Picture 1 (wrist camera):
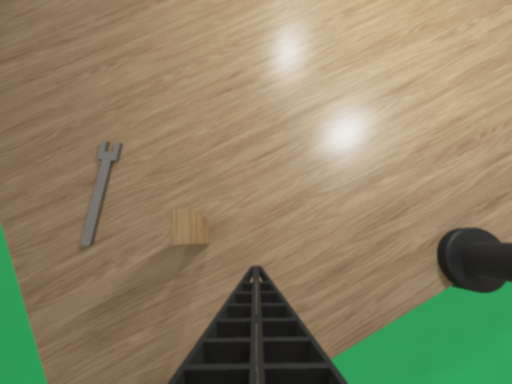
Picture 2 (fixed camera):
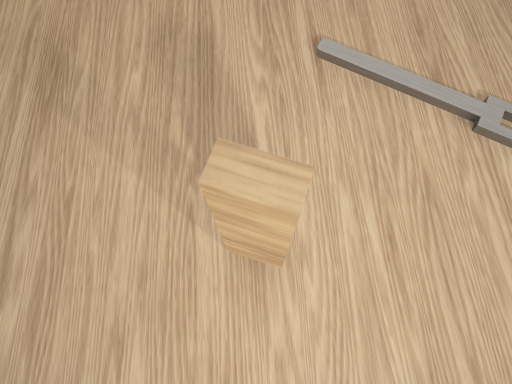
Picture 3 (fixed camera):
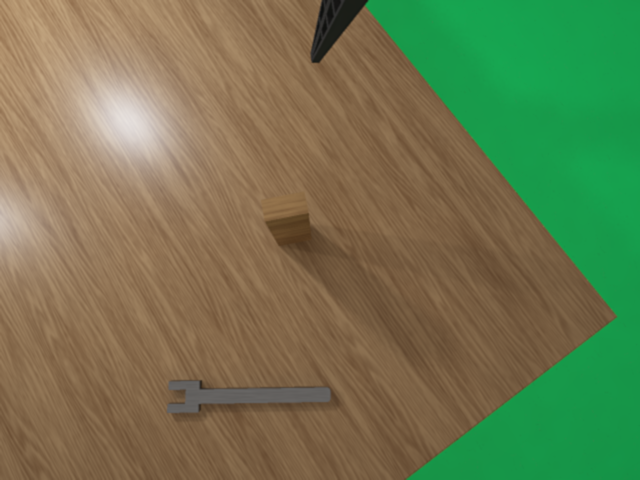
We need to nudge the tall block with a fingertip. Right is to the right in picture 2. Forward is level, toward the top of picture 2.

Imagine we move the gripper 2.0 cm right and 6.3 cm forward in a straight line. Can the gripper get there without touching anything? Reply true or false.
true
